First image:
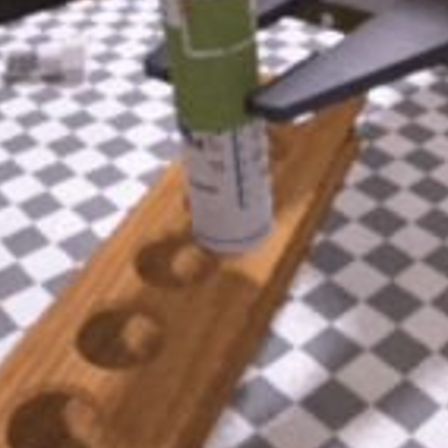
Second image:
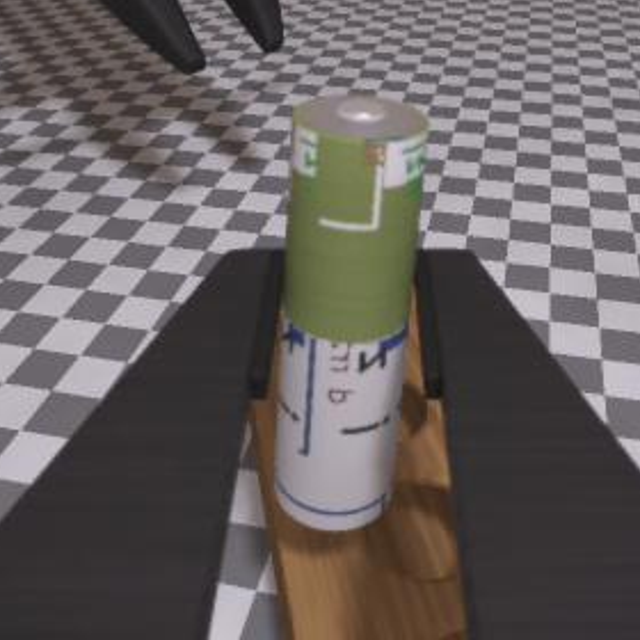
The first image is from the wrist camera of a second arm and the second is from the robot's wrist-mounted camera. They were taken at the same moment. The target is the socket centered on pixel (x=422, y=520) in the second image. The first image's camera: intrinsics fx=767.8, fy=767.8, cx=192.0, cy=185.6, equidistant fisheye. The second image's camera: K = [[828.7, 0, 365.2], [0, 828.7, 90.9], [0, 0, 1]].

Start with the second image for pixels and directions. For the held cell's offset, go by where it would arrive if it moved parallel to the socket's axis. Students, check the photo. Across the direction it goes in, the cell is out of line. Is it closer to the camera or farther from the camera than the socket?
Closer

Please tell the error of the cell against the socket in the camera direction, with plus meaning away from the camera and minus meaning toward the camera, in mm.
-6.3 mm

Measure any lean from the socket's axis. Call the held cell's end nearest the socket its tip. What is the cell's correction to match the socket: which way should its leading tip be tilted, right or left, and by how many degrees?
Right, 4 degrees

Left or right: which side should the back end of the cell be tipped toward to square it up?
Left

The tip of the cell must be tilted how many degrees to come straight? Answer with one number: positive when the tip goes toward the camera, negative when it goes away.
-4°
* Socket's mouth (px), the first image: x=172, y=258
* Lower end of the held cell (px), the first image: x=233, y=228
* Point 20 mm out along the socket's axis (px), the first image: x=170, y=202
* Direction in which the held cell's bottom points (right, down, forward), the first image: [0.12, 0.81, 0.58]
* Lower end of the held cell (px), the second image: x=332, y=484
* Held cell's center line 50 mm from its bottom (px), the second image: x=352, y=232
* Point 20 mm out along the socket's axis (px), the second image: x=425, y=439
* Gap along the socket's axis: 15.5 mm
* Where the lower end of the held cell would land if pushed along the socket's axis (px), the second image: x=334, y=547
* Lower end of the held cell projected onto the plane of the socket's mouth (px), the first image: x=232, y=271

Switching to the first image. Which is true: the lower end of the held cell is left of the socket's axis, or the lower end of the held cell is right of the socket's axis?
Right

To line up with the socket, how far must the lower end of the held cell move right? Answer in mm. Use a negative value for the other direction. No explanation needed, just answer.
-16.7
